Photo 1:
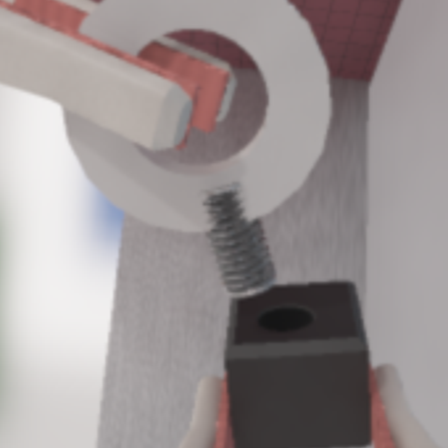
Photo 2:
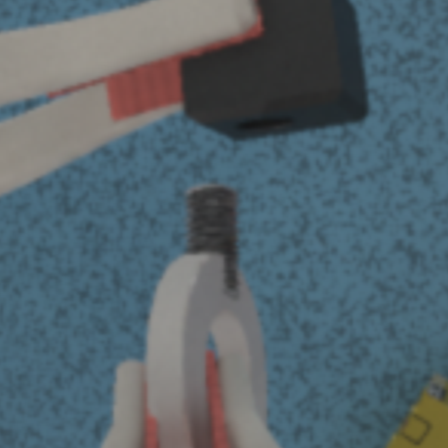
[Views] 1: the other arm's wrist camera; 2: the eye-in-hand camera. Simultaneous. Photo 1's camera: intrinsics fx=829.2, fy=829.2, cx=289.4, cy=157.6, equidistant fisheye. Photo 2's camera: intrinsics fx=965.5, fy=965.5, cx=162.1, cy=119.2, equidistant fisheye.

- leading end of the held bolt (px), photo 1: [251, 284]
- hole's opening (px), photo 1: [285, 317]
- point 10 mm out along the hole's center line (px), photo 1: [281, 258]
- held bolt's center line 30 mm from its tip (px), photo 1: [189, 81]
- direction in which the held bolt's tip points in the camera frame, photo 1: [0.26, 0.93, 0.28]
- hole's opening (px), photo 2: [265, 124]
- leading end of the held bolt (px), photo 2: [211, 191]
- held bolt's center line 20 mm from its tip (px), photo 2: [213, 327]
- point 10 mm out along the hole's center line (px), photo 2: [272, 190]
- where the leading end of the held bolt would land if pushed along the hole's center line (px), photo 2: [206, 127]
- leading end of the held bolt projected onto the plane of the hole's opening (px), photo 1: [256, 343]

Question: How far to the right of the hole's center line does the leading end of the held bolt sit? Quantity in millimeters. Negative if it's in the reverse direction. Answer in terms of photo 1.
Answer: -4.7

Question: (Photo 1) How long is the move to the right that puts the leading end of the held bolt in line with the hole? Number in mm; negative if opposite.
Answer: 4.7

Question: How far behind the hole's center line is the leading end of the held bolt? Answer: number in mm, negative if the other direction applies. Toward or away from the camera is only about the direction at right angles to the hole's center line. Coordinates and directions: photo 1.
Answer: -7.7

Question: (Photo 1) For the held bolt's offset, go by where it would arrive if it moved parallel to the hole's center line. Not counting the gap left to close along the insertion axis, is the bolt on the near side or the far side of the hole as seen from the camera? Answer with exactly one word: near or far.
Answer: near

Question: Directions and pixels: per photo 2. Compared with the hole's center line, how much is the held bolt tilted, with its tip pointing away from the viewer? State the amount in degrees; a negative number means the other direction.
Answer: 11

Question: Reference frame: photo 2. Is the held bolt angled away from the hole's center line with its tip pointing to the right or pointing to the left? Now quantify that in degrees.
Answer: right, 4°
